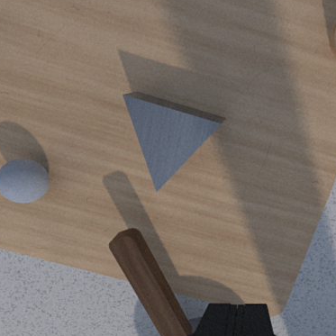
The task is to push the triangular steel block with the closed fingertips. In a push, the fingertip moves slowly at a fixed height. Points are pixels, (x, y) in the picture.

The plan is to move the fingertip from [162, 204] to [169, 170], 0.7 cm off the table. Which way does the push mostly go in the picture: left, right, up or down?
up

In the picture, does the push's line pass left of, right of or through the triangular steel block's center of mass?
Through it

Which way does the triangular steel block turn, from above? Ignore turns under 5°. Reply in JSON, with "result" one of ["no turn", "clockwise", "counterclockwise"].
{"result": "no turn"}
